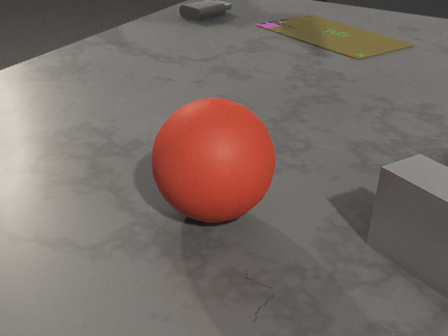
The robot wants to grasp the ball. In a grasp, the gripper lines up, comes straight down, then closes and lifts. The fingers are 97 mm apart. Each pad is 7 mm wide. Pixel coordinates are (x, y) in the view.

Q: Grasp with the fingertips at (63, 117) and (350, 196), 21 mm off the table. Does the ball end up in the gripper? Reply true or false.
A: true
